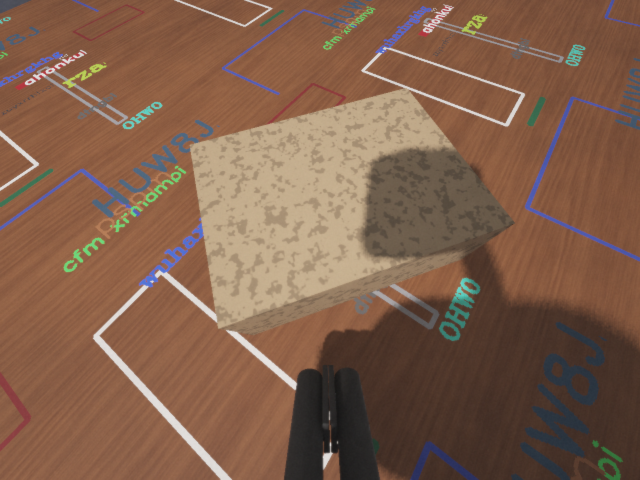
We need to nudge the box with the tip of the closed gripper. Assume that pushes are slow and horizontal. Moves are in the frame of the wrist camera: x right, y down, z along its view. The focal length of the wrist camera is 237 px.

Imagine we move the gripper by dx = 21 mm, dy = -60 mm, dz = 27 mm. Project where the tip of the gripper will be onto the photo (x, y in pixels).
[371, 215]

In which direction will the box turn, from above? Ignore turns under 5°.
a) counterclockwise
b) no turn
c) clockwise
a
